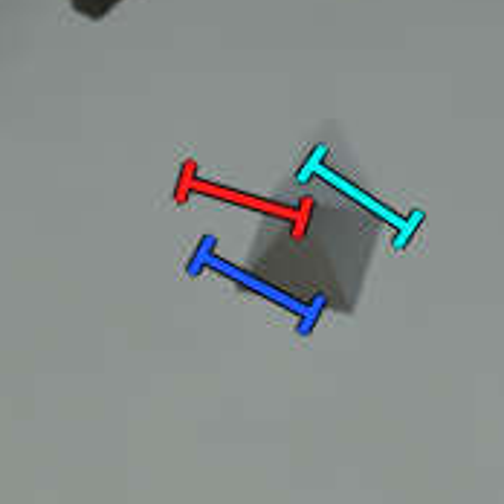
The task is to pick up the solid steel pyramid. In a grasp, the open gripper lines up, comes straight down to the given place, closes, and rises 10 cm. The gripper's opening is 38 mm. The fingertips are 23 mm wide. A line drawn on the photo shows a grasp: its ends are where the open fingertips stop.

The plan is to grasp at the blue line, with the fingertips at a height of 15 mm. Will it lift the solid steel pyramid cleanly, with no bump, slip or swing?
No
